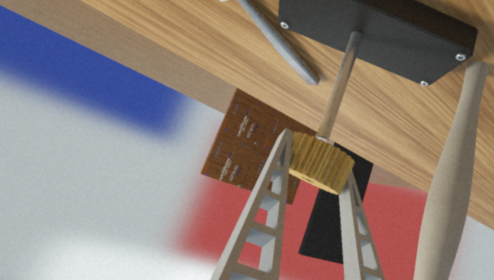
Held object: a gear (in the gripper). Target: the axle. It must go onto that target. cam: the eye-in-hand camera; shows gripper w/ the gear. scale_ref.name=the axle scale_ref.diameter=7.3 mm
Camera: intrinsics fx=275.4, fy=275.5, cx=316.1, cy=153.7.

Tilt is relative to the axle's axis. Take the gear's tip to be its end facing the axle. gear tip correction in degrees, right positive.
-6.8
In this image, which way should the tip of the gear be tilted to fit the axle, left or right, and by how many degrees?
Left, 6.8 degrees
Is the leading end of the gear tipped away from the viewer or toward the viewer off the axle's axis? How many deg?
Toward, 1.6°
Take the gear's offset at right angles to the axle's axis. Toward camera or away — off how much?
4 mm toward the camera.
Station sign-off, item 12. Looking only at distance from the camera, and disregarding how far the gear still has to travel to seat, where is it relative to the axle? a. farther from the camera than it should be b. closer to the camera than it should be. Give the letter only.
b
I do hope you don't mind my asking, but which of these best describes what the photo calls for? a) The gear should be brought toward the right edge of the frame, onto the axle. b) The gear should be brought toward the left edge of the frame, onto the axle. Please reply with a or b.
b
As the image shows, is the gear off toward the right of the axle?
Yes
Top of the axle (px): [322, 139]
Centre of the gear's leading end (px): [322, 148]
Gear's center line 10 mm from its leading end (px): [314, 165]
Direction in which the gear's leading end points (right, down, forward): [0.43, -0.89, 0.18]
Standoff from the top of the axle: 0.6 cm
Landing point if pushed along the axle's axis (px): [326, 138]
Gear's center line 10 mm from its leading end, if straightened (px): [316, 166]
